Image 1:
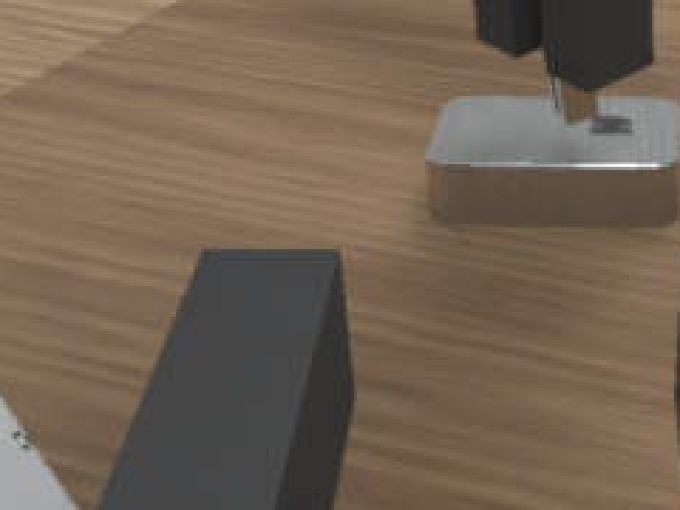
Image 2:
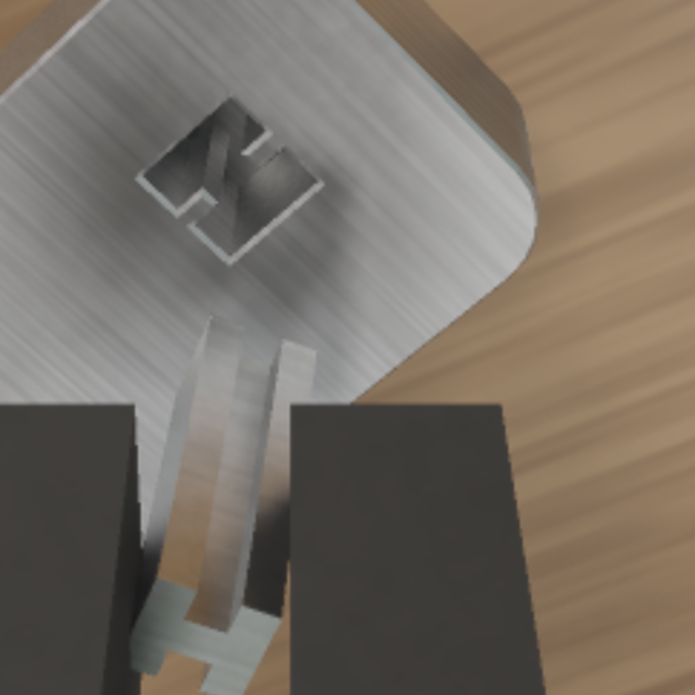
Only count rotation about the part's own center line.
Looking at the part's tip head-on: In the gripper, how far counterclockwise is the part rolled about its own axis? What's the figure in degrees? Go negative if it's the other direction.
20.4
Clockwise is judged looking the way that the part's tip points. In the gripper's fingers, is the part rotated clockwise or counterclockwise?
Clockwise
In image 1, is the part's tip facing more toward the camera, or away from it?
Away
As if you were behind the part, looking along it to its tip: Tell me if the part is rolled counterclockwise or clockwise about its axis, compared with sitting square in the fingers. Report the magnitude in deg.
Clockwise, 20.4 degrees
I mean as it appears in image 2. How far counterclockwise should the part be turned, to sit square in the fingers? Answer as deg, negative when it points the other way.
20.4
